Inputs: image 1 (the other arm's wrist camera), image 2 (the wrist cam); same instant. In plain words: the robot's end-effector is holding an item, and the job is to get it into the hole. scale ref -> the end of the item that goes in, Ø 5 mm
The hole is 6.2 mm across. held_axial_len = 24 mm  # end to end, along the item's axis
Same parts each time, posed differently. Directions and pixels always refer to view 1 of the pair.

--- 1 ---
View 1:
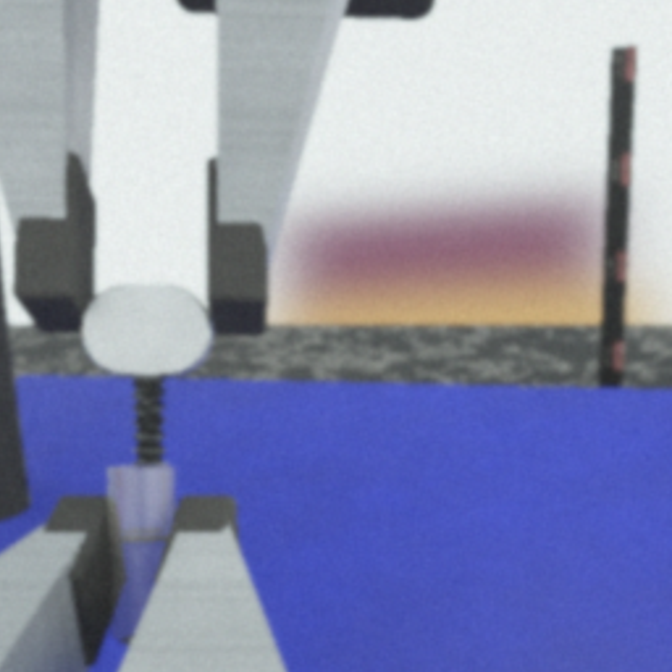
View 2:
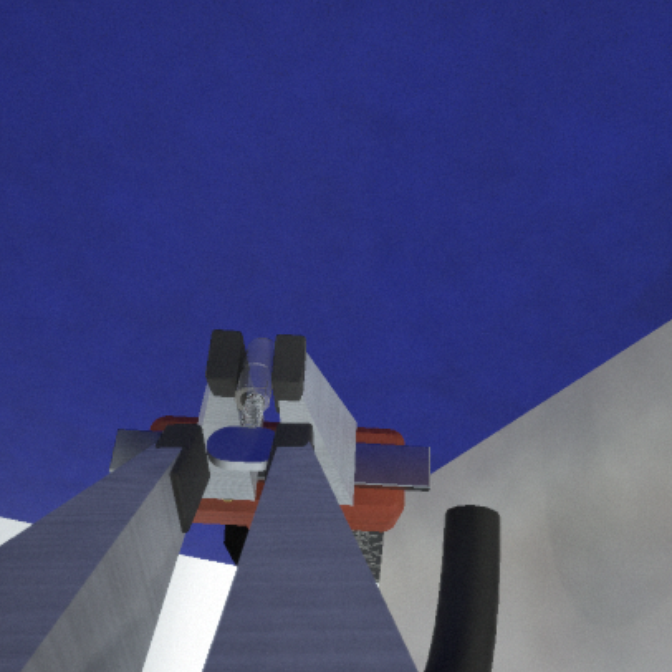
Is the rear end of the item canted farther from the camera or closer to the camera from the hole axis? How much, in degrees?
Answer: farther, 1 deg
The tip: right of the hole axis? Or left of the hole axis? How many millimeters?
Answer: right, 1 mm
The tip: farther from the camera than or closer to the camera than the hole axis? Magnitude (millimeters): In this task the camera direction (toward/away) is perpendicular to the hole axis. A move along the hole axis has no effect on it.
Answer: 0 mm
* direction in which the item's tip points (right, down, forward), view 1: [0.00, 1.00, 0.06]
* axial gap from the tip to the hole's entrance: 0 mm

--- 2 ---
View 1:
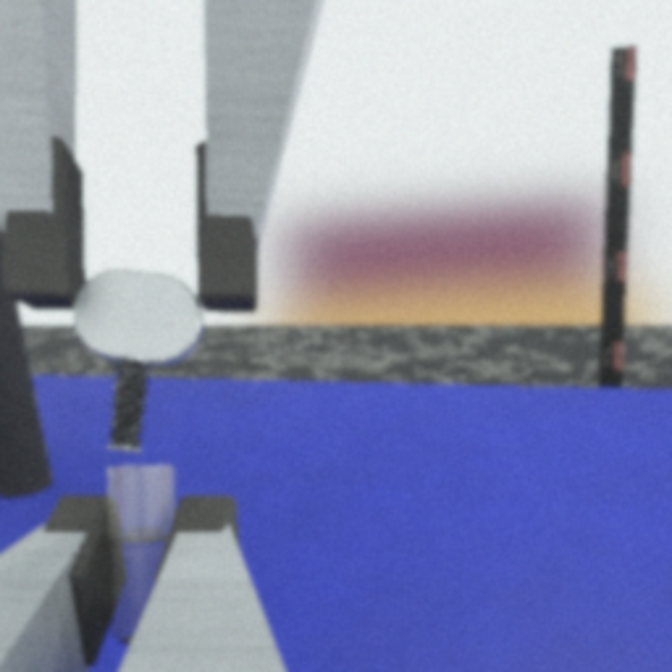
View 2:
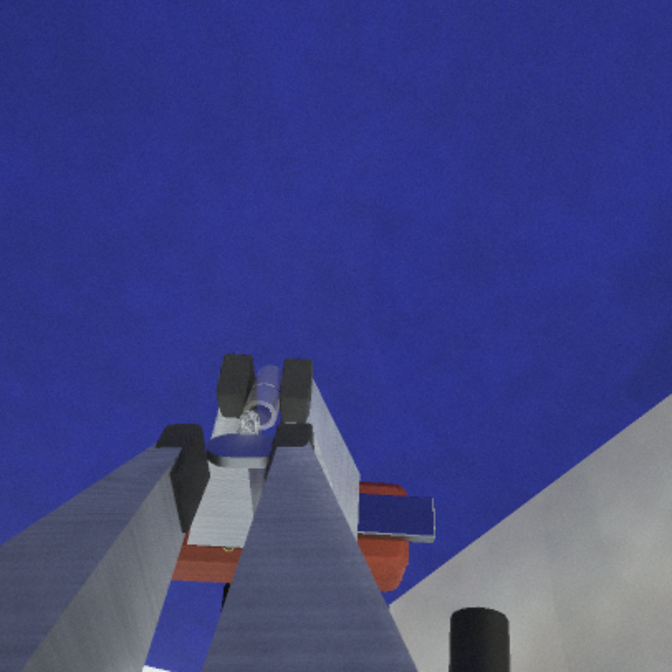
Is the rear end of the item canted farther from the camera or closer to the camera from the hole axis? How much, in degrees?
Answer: farther, 4 deg
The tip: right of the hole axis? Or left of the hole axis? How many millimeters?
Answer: left, 2 mm
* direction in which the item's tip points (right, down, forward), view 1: [-0.11, 0.99, -0.01]
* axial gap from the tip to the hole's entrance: 2 mm

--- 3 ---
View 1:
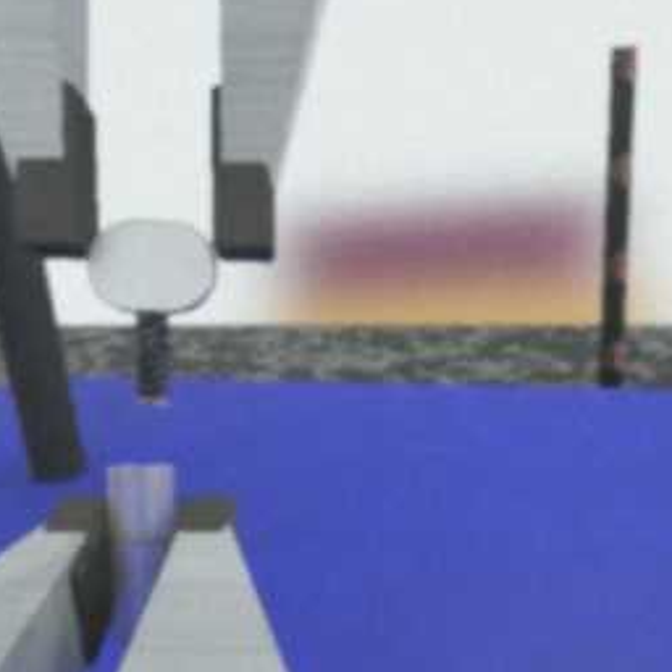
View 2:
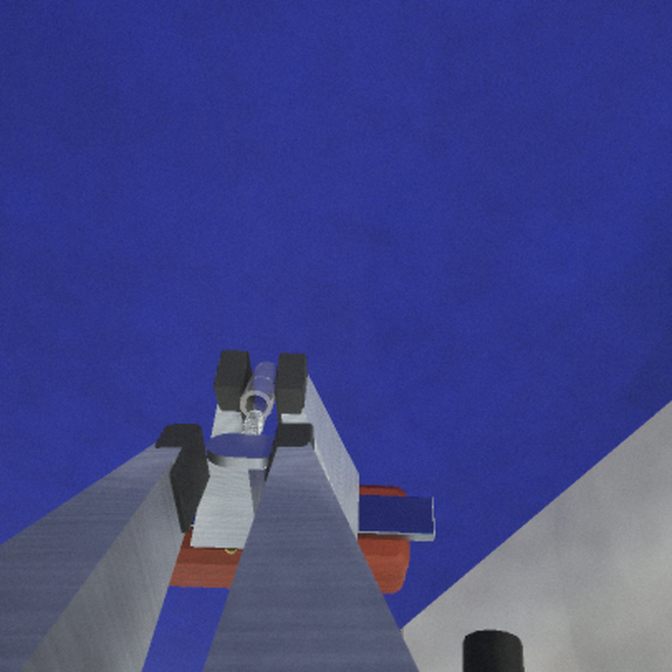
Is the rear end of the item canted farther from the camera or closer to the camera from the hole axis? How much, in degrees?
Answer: farther, 1 deg
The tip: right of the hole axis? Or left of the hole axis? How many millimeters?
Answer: right, 1 mm
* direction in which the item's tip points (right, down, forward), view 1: [-0.02, 1.00, 0.06]
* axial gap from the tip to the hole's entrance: 9 mm
